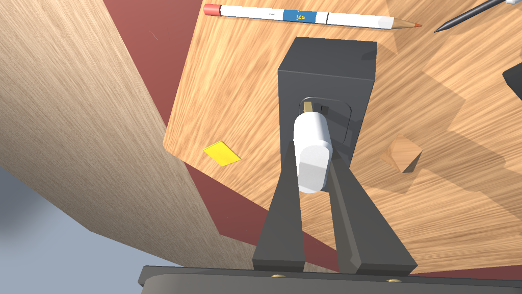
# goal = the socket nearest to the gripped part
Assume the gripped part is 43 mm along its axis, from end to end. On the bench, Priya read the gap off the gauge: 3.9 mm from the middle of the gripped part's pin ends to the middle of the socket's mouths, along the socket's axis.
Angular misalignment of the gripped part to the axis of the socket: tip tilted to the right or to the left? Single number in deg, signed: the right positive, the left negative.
-16
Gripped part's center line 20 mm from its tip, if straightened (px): (298, 141)
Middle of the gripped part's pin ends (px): (305, 119)
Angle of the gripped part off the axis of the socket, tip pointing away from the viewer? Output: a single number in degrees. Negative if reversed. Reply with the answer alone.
5
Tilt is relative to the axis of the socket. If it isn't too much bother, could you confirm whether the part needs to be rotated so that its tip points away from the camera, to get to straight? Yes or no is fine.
No
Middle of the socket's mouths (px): (322, 123)
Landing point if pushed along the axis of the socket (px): (307, 116)
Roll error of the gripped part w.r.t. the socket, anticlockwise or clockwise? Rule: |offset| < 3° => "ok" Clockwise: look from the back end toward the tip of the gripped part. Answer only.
ok
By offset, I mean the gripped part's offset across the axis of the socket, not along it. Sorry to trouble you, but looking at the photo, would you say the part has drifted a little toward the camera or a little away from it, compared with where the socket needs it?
toward
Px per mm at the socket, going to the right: 1.6
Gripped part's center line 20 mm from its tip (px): (308, 141)
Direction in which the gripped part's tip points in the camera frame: [0.05, -0.69, 0.72]
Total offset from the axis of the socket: 11 mm
